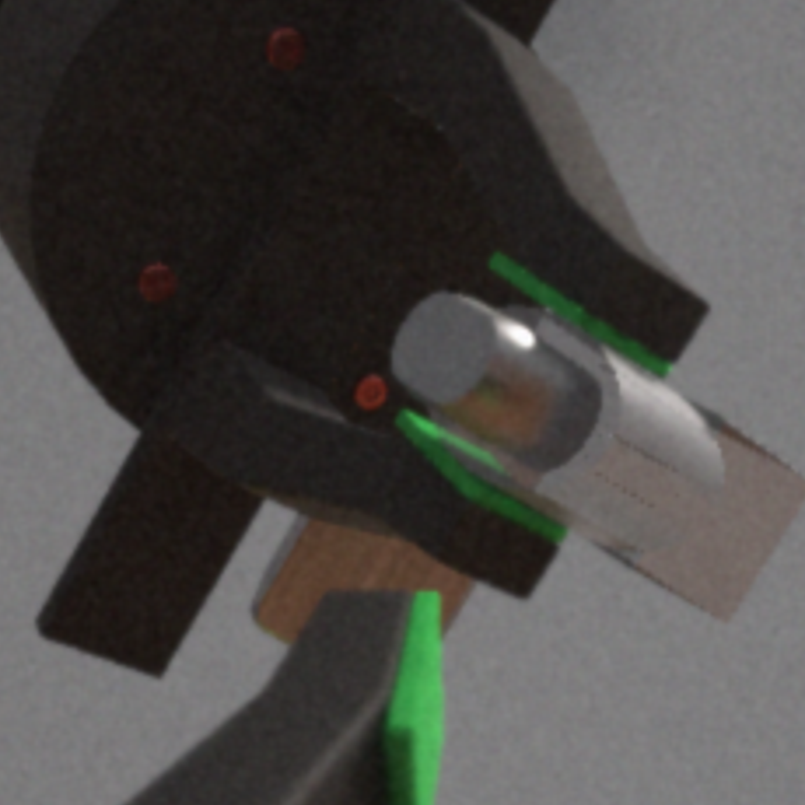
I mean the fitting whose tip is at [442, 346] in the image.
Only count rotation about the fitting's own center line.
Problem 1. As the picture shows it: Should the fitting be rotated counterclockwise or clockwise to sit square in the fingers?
Clockwise
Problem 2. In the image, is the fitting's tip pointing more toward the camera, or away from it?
Toward
